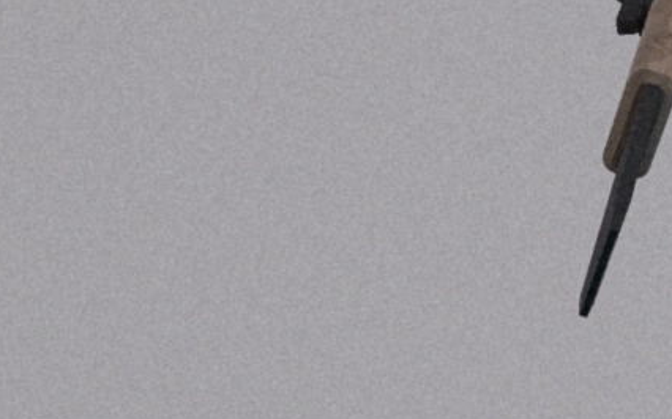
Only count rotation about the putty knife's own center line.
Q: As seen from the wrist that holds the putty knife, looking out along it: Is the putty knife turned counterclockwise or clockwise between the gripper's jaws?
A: Counterclockwise

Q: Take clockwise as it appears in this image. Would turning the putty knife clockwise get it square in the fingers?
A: No

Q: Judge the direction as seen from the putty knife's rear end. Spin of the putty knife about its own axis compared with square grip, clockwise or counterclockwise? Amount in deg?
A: Counterclockwise, 25°

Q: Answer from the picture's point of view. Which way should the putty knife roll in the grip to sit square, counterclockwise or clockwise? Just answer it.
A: Counterclockwise
